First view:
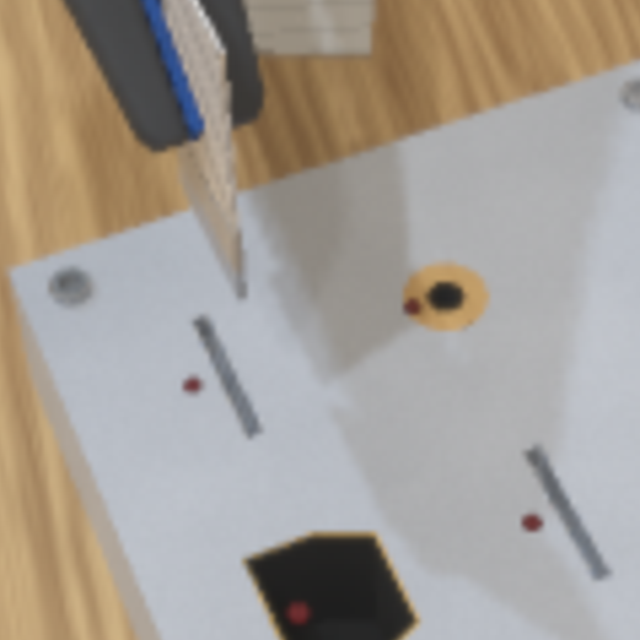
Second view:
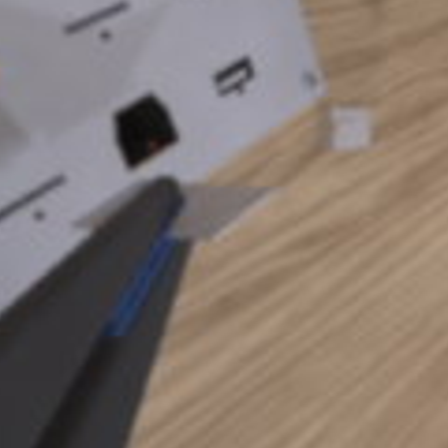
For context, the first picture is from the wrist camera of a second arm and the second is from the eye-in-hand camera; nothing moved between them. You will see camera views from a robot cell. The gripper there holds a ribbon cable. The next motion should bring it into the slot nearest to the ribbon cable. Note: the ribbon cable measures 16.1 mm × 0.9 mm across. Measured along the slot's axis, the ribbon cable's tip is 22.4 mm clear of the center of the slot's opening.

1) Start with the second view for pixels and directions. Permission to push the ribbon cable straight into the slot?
Yes. It's lined up and straight, so slide it straight in.
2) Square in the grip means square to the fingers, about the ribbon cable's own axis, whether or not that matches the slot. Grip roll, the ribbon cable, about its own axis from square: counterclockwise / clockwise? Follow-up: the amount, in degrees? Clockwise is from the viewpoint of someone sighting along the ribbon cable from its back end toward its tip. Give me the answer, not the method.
0°
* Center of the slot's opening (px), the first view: (227, 374)
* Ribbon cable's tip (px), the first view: (213, 241)
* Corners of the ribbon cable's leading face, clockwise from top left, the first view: (181, 187), (190, 184), (247, 298), (238, 301)
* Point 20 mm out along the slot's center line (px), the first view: (214, 255)
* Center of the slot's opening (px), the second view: (30, 197)
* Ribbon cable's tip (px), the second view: (106, 203)
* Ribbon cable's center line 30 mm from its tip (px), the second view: (226, 212)
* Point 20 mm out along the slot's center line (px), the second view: (96, 203)
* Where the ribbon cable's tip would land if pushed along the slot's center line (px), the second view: (31, 197)
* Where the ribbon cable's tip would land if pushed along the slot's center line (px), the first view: (228, 376)
